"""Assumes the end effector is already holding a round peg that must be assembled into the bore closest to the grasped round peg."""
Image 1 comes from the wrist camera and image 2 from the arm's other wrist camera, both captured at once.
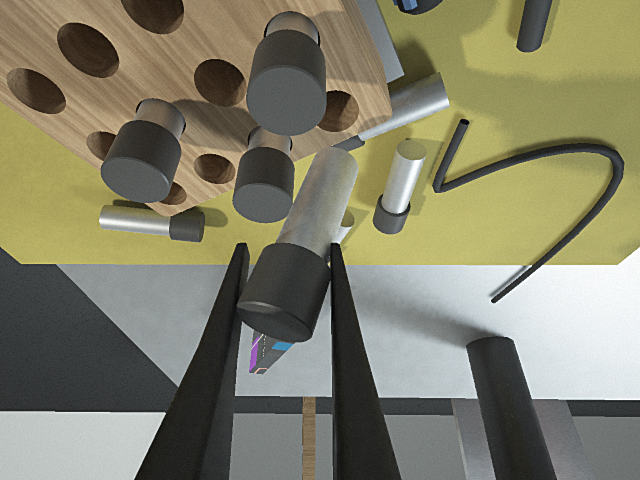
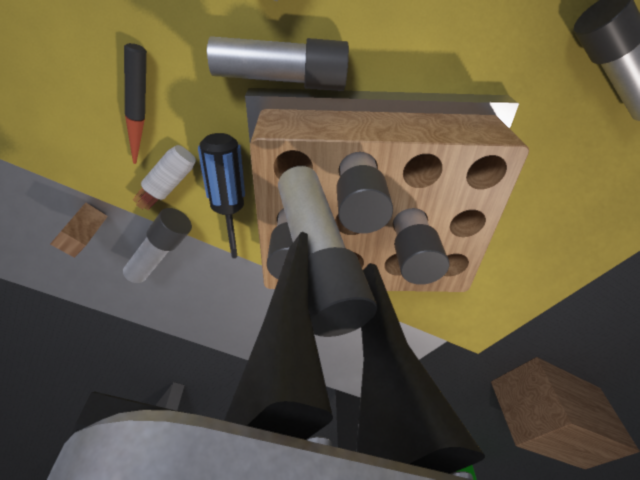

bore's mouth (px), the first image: (334, 112)
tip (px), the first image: (335, 165)
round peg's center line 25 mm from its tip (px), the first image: (317, 213)
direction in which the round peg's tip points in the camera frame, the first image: [0.28, -0.77, 0.57]
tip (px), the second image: (298, 183)
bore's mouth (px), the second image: (293, 168)
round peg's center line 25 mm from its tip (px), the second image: (311, 223)
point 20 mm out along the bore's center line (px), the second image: (291, 190)
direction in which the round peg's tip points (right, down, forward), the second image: [-0.25, -0.73, 0.63]
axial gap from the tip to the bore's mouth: 24.1 mm
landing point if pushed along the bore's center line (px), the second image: (300, 157)
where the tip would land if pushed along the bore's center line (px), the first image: (334, 126)

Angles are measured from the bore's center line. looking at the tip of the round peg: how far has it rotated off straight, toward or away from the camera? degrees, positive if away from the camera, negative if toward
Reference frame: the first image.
+2°

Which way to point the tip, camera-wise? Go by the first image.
Toward the camera.

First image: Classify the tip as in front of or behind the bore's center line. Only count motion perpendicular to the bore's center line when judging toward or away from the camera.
behind

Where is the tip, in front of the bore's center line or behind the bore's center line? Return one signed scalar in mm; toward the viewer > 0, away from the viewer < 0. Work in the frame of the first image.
-7.1

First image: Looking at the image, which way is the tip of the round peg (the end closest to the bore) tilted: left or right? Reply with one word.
right

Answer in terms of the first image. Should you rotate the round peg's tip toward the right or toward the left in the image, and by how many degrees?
Toward the left, 16°

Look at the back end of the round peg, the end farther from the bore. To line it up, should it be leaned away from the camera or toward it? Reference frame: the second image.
Toward it

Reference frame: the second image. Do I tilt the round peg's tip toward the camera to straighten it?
No.
